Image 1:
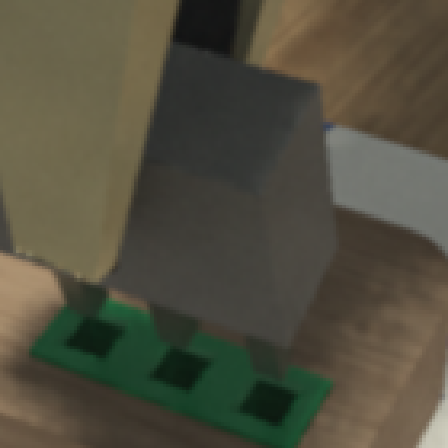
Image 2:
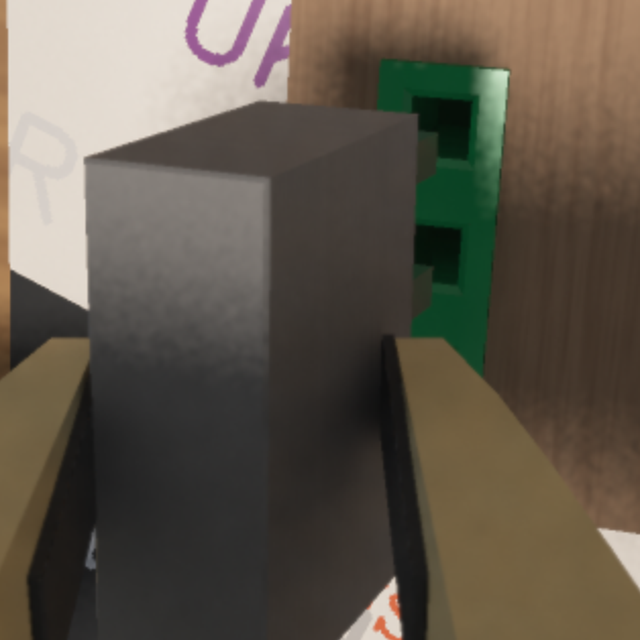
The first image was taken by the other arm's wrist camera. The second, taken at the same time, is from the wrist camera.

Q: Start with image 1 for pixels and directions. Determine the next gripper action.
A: Tilt the held pin connector's tail end 5.6° right and 9.0° away from the camera, pivoting on its tip. Roll it 2.1° clockwise, as seen from its tail end. Shift the held pin connector 0.7 mm away from the camera. Then slide it straight in.
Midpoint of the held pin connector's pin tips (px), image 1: [180, 332]
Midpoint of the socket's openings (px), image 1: [179, 364]
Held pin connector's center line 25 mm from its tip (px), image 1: [139, 203]
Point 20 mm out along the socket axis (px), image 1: [164, 247]
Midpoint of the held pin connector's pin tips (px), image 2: [412, 283]
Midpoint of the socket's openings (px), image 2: [429, 256]
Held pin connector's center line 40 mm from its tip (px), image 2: [198, 433]
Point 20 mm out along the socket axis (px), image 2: [388, 318]
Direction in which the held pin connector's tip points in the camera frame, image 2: [0.42, -0.25, 0.87]
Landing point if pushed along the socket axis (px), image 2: [425, 264]
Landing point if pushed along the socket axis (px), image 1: [184, 369]
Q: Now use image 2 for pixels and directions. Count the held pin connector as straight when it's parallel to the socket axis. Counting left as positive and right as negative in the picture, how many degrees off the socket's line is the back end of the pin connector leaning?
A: 10.6°
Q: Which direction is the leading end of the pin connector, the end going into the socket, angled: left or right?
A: right
